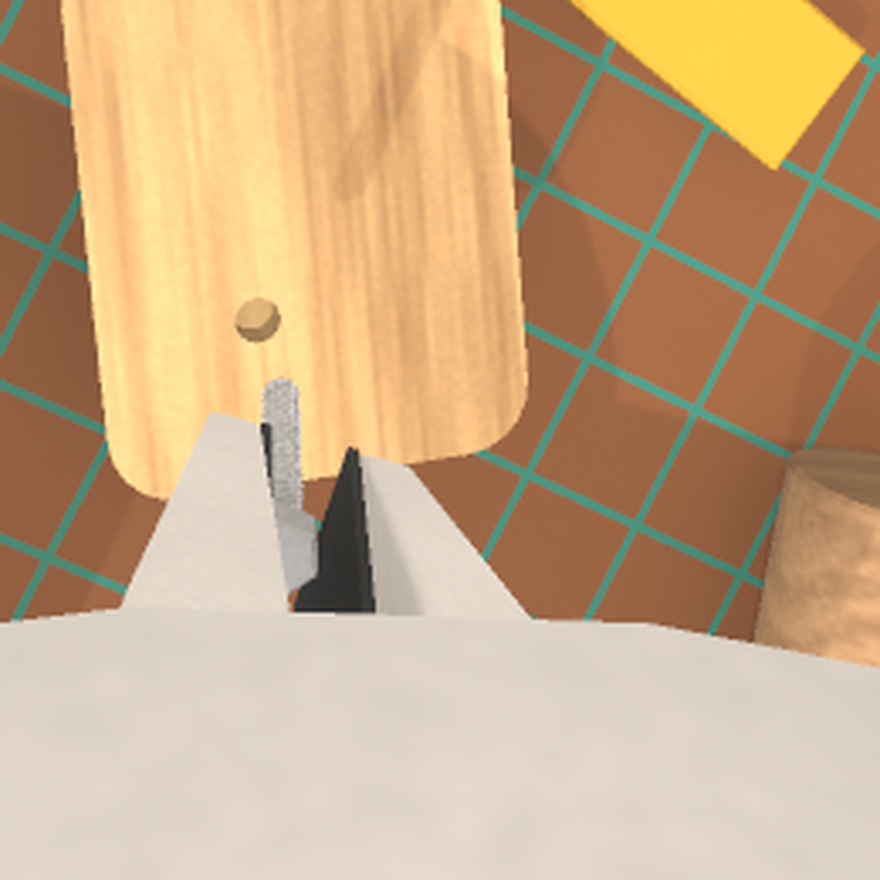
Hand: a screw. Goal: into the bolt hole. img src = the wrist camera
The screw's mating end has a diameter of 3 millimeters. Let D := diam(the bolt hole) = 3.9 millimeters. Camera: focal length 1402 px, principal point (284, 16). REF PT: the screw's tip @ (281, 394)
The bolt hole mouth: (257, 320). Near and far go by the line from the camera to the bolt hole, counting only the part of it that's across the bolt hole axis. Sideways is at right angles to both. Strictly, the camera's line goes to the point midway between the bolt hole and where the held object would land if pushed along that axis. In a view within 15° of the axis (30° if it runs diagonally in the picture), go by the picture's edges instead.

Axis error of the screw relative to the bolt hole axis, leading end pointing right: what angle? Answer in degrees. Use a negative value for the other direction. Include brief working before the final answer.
Leading end at (281, 394)
20 mm back along its center line: (280, 539)
If it were straight, that would be at (332, 503)
The difference has a component of 63.2 px left
At about 15.79 px/mm, that's 63.2 / 15.79 = 4.0 mm
Its back end leans asin(4.0 / 20) = 12° that way, so its leading end points right
So: +12
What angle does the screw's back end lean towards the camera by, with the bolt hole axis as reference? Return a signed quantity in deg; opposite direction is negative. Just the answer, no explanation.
-2
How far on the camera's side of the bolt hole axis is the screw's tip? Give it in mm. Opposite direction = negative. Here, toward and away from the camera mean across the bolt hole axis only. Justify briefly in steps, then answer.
Leading end at (281, 394), bolt hole at (257, 320)
Gap along the axis ≈ 10.2 mm
Pushed straight in, it lands at (261, 352)
Its miss has a component of 30.1 px away from the camera
Scale that way ≈ 11.28 px/mm
Offset = 30.1 / 11.28 = 2.7 mm
So: -2.7
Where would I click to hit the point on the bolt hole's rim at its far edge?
(267, 340)
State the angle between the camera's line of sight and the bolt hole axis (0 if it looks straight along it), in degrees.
19
